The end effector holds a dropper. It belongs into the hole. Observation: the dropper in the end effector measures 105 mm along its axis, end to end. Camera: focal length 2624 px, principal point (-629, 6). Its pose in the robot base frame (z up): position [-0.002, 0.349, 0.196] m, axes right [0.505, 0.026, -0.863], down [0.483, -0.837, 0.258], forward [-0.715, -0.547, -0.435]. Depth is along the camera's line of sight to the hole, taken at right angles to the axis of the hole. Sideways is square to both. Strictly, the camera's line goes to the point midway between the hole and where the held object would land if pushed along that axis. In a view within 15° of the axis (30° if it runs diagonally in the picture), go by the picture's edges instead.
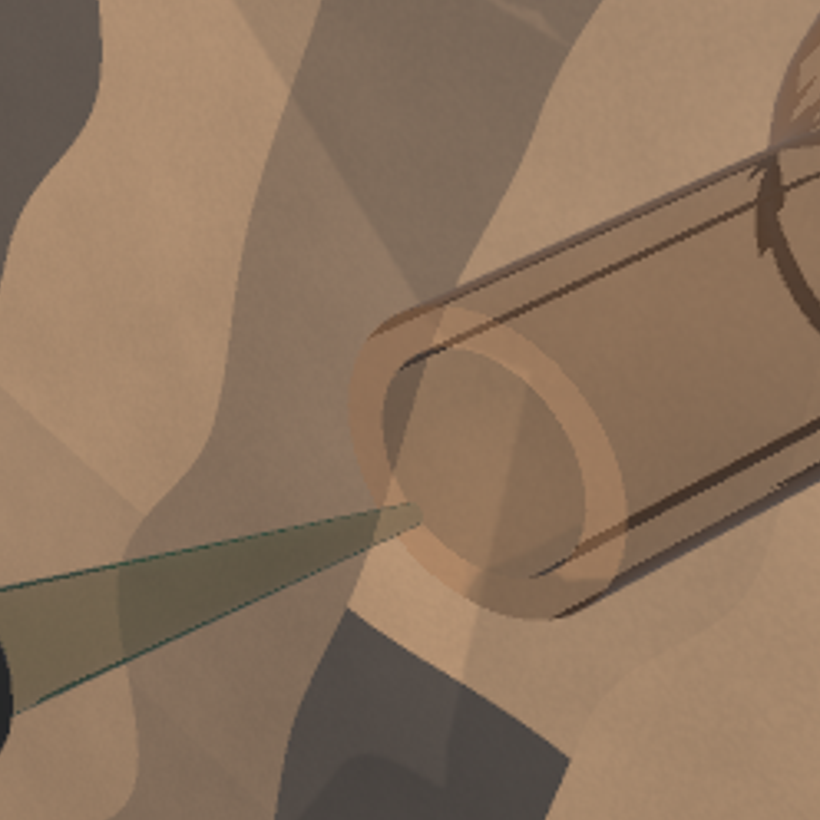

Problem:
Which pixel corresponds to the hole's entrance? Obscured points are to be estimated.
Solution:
(480, 462)
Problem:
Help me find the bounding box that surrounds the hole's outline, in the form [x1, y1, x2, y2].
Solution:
[382, 347, 586, 577]
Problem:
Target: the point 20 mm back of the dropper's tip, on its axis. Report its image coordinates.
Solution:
(164, 596)
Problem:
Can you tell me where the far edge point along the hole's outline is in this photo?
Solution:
(406, 499)
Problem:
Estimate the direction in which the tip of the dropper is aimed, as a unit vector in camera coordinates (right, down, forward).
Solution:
[0.84, -0.11, 0.53]
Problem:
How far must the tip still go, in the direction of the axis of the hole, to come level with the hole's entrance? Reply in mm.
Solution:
7 mm
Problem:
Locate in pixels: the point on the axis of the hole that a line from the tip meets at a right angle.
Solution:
(399, 502)
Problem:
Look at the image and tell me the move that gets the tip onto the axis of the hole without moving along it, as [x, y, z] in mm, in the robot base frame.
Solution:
[-1.0, 0.1, 0.0]
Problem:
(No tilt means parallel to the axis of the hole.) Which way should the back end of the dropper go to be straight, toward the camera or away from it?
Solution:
Away from the camera, by 9.1°.
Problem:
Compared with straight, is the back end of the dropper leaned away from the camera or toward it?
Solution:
Toward the camera
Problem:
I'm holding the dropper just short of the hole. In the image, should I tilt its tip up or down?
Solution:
Up
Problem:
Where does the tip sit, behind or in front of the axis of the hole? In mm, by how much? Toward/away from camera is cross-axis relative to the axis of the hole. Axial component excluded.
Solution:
0 mm
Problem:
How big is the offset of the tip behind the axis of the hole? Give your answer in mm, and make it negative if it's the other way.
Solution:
0
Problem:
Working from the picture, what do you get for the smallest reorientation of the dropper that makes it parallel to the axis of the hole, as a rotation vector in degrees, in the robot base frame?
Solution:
[10, 0, 0]
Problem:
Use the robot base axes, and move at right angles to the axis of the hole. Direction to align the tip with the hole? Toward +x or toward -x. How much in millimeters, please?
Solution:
1 mm -x
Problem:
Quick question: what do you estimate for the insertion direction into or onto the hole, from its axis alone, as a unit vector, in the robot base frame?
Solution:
[0.00, 0.00, -1.00]
